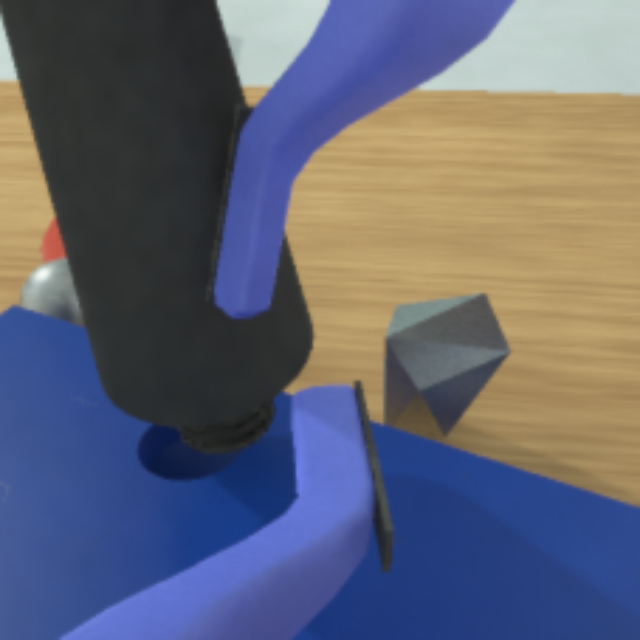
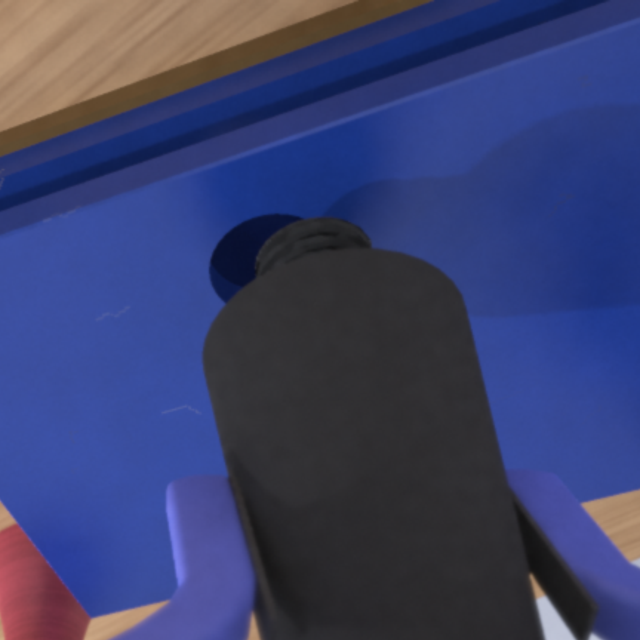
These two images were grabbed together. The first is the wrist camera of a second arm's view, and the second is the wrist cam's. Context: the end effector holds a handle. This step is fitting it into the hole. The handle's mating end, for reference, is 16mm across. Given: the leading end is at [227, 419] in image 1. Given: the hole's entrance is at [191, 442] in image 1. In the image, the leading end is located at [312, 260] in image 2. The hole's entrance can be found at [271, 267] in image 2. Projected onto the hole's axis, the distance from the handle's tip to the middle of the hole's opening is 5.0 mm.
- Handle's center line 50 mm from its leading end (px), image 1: [148, 144]
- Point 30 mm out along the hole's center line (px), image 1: [161, 287]
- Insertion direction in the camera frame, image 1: [0.06, 0.81, 0.58]
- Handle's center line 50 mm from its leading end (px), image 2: [393, 602]
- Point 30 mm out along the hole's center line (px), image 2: [299, 420]
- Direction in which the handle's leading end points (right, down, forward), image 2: [-0.07, -0.79, 0.61]
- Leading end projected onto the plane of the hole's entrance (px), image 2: [307, 238]
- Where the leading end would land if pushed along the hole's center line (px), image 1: [230, 443]

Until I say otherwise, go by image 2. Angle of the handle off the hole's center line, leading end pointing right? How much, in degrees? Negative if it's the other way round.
0

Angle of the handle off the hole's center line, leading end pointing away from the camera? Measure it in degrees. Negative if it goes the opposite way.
-7

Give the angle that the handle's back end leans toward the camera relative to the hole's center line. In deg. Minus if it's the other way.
-7

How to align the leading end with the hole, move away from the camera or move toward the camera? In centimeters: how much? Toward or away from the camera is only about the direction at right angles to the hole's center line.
Away, 0.34 cm

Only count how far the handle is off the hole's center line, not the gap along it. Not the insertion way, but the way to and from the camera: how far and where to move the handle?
3.4 mm farther from the camera
